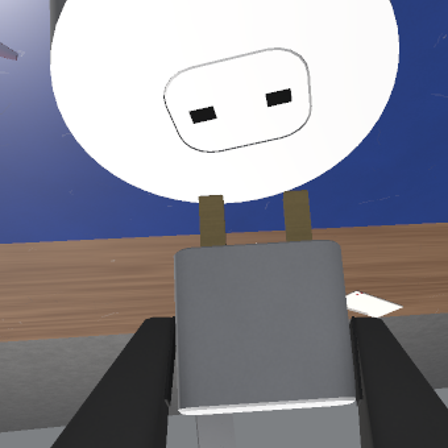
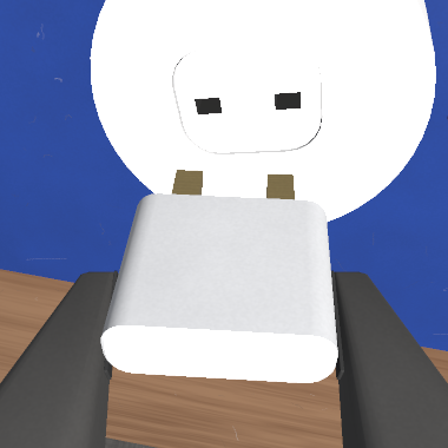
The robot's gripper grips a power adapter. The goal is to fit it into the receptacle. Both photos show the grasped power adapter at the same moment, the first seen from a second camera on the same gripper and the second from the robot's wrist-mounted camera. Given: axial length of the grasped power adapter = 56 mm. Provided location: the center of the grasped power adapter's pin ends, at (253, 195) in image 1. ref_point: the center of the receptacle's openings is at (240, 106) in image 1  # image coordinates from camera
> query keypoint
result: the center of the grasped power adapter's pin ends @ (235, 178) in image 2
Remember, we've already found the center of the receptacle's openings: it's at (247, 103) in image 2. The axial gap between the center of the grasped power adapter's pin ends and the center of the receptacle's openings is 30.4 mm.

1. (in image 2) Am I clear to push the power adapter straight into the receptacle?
No. Swing the power adapter's rear end 3° to the left and 5° away from the viewer, pivoting on its tip. Twist it 9° anticlockwise, as seen from its rear end. Move the power adapter 1.3 mm toward the viewer. Then push it straight in.
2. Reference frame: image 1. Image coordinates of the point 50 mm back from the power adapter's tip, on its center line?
(266, 384)
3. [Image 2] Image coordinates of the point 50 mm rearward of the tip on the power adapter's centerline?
(220, 333)
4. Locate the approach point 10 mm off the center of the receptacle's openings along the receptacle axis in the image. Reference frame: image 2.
(243, 124)
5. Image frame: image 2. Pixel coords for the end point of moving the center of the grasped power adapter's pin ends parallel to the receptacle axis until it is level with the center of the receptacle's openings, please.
(248, 108)
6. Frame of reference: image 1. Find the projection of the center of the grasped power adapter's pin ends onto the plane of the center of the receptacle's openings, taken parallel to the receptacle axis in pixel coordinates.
(239, 102)
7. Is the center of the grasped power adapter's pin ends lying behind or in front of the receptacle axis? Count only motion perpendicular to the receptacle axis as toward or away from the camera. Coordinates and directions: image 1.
in front
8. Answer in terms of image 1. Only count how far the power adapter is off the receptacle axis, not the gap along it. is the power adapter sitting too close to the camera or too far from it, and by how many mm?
too close to the camera, 1.4 mm
